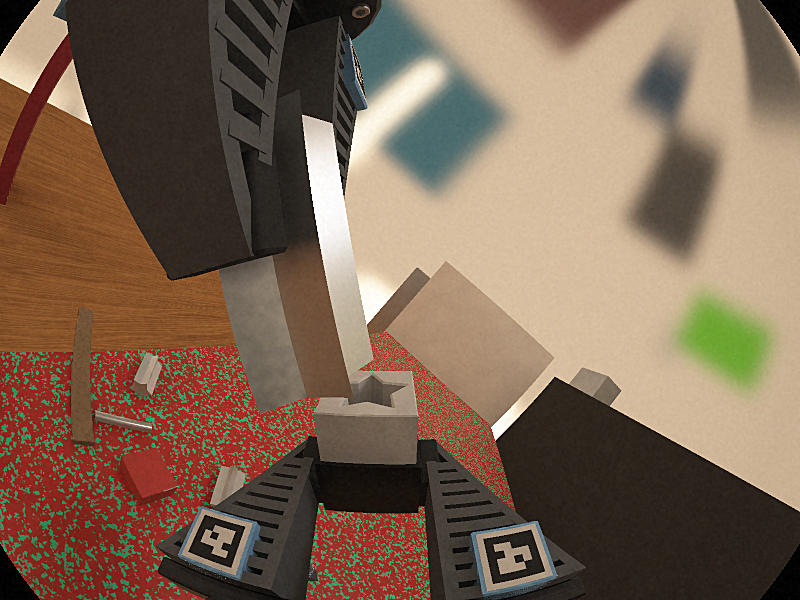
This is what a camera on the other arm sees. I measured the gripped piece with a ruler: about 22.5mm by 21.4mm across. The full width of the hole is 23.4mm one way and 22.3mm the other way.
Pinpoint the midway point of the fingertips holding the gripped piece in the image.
(273, 259)

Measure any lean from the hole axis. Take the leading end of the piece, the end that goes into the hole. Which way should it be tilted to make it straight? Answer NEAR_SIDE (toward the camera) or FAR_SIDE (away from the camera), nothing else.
FAR_SIDE

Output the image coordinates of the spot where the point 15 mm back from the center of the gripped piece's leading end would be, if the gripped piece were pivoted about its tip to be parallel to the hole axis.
(304, 291)

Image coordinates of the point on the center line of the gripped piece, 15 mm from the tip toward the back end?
(289, 292)

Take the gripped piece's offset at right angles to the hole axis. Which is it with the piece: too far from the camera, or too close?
Too close to the camera, 35.3 mm.

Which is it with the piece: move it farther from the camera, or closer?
Move it farther from the camera, 35.3 mm.

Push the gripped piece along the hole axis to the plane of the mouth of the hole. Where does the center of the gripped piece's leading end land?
(324, 471)

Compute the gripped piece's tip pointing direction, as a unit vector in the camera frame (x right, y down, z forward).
[0.17, 0.97, 0.17]

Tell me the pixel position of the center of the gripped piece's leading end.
(311, 379)

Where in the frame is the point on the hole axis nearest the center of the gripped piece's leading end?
(367, 323)

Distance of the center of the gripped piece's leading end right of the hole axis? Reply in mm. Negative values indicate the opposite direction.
-12.5

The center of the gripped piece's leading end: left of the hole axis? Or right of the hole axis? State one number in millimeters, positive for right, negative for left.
-12.5

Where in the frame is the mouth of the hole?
(369, 389)

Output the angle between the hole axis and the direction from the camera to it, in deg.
62°

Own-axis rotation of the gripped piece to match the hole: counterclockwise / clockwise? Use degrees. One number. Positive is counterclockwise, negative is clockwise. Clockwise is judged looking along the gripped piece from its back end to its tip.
-10
